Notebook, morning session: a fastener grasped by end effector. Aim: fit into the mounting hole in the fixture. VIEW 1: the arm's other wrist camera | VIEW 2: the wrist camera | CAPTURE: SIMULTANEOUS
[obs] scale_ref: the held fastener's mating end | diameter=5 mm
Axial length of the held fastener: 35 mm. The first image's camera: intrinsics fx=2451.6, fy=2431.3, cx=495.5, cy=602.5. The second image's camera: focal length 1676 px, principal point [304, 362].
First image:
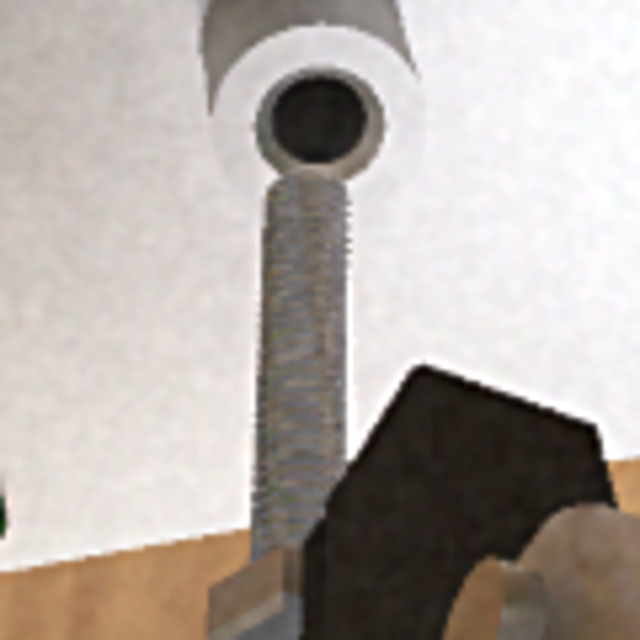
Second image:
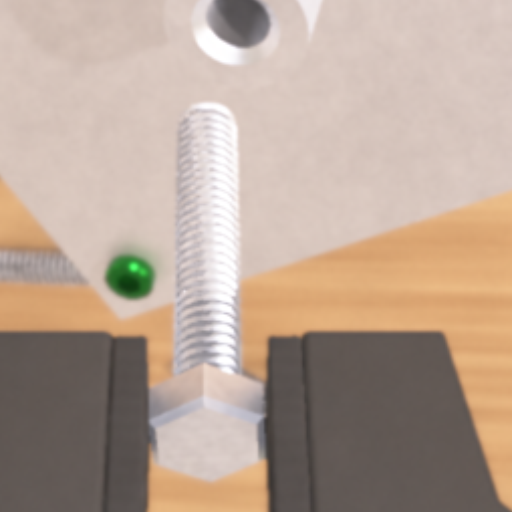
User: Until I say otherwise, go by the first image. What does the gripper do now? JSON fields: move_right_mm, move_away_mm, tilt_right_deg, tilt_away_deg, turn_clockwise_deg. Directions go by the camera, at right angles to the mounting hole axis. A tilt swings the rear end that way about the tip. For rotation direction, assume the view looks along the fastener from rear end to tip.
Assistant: {"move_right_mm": 1.5, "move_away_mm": 1.0, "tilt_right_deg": 7, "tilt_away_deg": -10, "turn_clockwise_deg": 0}
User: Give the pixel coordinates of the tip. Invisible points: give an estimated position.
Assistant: [307, 201]
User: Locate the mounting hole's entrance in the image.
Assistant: [320, 127]
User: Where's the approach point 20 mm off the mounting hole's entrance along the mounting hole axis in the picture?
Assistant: [352, 285]
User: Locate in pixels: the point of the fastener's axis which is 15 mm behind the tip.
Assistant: [304, 381]
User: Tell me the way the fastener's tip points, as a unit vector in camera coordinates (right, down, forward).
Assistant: [-0.04, -0.73, 0.69]
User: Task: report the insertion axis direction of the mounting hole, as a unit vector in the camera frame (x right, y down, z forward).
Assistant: [-0.14, -0.58, 0.81]
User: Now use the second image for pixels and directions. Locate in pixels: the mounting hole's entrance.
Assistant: [235, 27]
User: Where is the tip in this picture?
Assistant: [206, 125]
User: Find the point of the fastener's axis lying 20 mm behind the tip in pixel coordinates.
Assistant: [207, 294]
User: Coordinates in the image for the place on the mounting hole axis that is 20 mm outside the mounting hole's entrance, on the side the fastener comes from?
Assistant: [183, 173]
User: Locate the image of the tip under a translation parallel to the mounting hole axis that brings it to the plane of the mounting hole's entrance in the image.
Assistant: [235, 44]
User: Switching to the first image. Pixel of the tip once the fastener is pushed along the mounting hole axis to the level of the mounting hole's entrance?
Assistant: [292, 116]
